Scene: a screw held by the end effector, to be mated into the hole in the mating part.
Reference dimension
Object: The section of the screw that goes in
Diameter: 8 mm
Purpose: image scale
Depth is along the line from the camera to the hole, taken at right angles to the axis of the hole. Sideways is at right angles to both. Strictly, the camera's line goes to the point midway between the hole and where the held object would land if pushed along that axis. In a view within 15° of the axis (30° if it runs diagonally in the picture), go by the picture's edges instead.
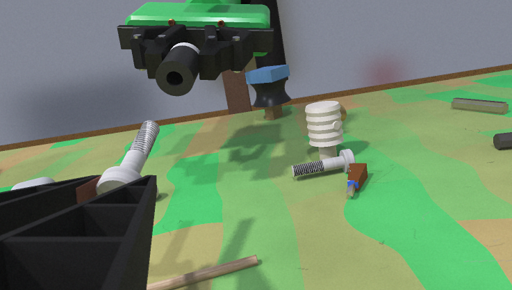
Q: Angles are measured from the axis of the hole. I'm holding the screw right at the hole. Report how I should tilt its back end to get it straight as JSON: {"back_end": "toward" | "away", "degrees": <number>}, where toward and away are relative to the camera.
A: {"back_end": "toward", "degrees": 3}

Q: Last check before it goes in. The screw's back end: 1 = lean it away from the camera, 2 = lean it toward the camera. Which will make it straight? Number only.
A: 2

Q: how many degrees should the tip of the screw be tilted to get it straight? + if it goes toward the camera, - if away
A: -3°

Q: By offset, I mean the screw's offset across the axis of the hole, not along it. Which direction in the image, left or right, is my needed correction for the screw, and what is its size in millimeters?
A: Left, 1 mm

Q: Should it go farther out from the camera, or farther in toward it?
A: Farther in toward the camera, 2 mm.

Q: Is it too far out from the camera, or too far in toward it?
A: Too far out from the camera, 2 mm.

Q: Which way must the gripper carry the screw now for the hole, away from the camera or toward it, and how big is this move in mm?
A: Toward the camera, 2 mm.
